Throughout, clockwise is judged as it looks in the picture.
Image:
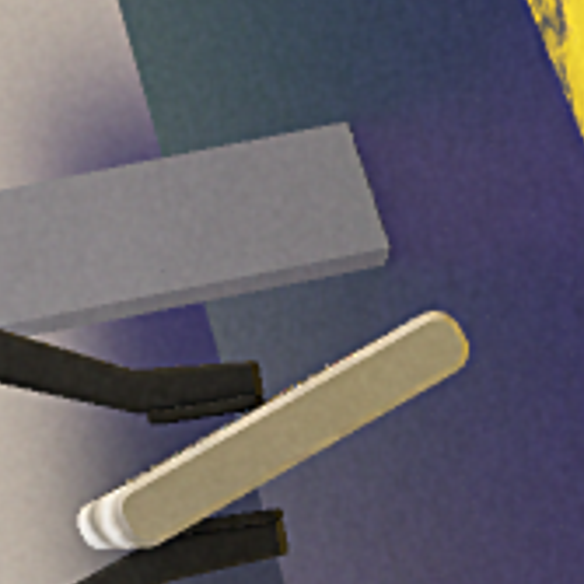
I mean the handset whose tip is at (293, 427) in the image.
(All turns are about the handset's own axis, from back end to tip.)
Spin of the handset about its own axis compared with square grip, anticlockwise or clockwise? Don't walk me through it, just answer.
anticlockwise
